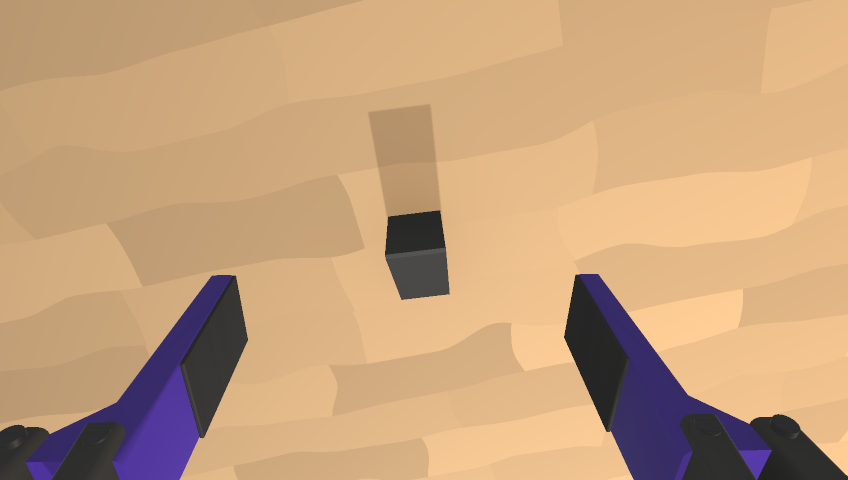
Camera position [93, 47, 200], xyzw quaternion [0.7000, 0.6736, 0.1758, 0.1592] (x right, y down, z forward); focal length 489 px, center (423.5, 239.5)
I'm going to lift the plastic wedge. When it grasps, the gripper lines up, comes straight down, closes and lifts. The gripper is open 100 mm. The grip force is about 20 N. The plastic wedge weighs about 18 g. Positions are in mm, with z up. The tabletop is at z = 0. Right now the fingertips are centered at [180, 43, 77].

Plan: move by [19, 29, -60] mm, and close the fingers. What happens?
It's held firmly, and lifts cleanly.

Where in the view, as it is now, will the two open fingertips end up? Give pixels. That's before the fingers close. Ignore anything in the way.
[361, 259] and [590, 259]

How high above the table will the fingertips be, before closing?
16 mm

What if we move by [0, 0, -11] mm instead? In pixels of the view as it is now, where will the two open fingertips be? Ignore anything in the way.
[252, 288] and [559, 287]

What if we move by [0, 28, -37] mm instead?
[347, 247] and [613, 246]

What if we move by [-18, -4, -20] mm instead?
[237, 226] and [545, 226]

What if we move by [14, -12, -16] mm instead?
[231, 316] and [518, 314]

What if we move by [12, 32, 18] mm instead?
[345, 374] and [692, 370]

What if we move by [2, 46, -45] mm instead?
[396, 239] and [650, 239]

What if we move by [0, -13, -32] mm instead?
[231, 258] and [507, 258]

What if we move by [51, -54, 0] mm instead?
[116, 435] and [402, 431]
